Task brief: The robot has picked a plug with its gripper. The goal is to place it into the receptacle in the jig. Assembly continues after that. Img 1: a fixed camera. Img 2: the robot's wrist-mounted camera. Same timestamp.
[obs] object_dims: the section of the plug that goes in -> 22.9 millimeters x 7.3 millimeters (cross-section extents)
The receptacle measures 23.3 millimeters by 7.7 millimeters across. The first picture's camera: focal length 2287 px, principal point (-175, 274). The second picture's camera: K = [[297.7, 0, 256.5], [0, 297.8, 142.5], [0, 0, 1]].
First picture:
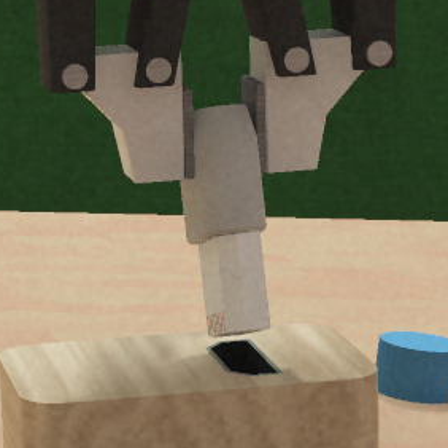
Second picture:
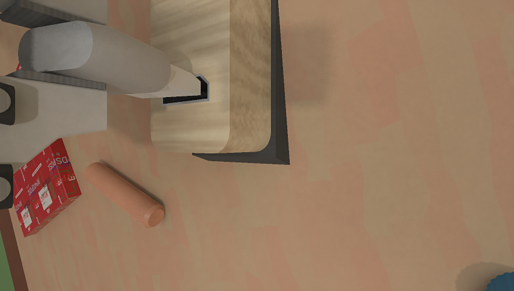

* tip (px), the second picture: (171, 86)
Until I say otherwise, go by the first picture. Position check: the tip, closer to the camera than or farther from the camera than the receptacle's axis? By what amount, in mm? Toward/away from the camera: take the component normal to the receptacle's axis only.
closer, 1 mm
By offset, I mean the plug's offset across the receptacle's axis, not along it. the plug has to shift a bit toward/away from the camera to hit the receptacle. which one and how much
away, 1 mm
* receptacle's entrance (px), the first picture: (241, 357)
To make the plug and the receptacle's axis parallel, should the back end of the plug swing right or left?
right
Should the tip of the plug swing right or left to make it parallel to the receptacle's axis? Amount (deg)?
left, 4.6 degrees
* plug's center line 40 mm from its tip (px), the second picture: (56, 48)
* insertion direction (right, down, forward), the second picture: [0.59, 0.00, 0.81]
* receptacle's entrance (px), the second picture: (183, 90)
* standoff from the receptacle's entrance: 5 mm
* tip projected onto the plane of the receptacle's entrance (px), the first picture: (237, 359)
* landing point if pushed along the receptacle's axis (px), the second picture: (182, 88)
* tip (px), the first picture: (236, 333)
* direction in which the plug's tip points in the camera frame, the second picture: [0.33, 0.01, 0.95]
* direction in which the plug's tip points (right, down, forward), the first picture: [0.10, 0.99, -0.07]
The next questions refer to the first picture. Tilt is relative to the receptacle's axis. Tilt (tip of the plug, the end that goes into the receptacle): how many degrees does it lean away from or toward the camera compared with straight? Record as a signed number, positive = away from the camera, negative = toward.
-16.4°
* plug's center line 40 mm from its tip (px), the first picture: (213, 117)
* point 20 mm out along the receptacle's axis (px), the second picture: (130, 80)
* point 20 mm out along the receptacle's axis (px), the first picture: (238, 251)
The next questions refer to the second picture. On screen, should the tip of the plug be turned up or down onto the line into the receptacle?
up
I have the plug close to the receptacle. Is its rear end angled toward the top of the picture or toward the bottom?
Top
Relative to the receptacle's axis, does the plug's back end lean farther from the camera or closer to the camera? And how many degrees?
closer, 16.5 degrees
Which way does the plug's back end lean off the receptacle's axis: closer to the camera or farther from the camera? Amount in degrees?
closer, 16.5 degrees
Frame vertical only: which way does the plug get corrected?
Toward the bottom
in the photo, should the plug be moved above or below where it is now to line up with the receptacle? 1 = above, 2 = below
2
